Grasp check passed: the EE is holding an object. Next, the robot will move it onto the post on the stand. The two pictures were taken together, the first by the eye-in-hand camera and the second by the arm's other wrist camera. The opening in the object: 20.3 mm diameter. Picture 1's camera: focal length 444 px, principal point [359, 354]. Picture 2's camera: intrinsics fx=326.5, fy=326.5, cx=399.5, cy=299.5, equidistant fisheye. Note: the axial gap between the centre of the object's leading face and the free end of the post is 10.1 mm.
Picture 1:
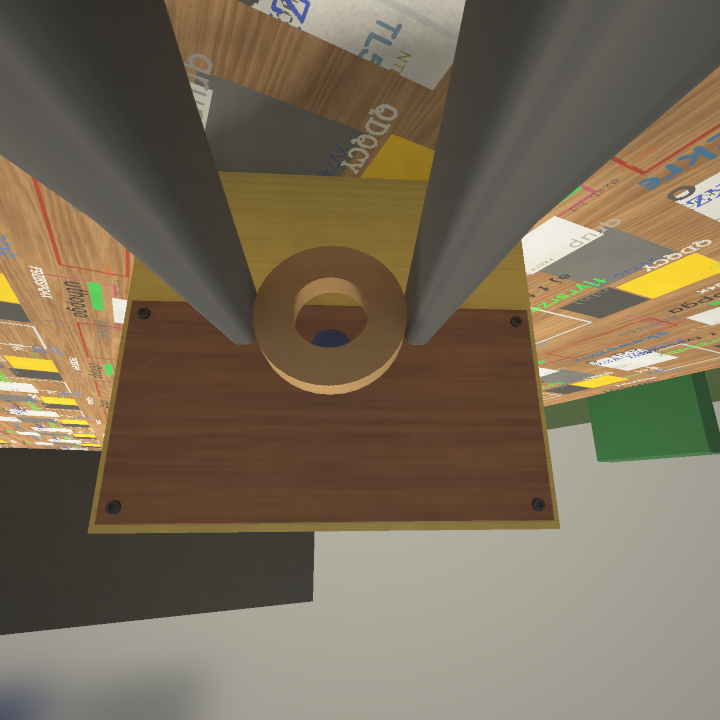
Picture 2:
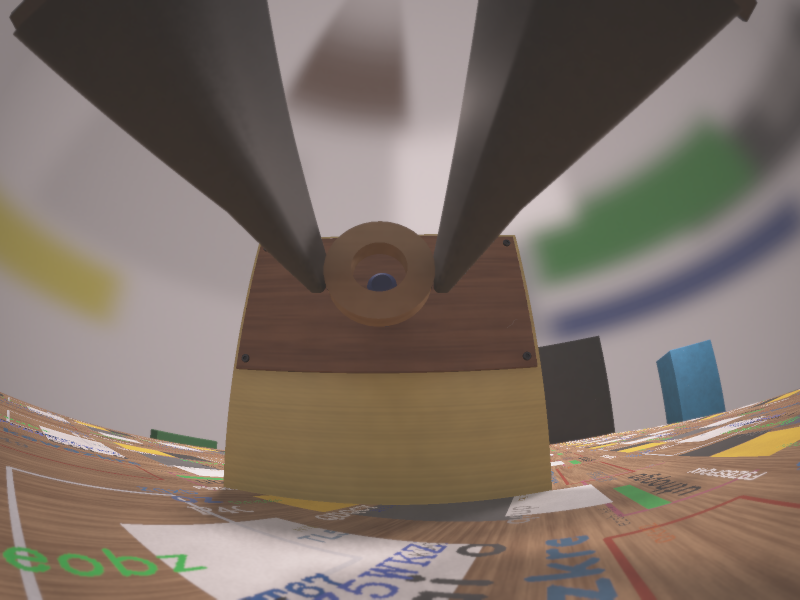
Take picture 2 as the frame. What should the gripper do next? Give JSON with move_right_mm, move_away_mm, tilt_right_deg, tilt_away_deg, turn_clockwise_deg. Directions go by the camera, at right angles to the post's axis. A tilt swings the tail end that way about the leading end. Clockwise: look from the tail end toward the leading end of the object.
{"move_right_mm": 0.5, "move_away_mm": 2.7, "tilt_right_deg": -3, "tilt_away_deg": 3, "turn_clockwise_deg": 0}
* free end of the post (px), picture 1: [330, 346]
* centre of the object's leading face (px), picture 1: [331, 324]
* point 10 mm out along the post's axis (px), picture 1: [331, 334]
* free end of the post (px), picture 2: [381, 283]
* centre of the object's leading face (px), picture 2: [379, 276]
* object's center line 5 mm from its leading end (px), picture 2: [379, 270]
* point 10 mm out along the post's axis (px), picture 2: [379, 270]
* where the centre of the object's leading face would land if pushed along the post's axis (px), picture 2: [381, 289]
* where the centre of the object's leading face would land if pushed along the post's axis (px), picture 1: [331, 337]
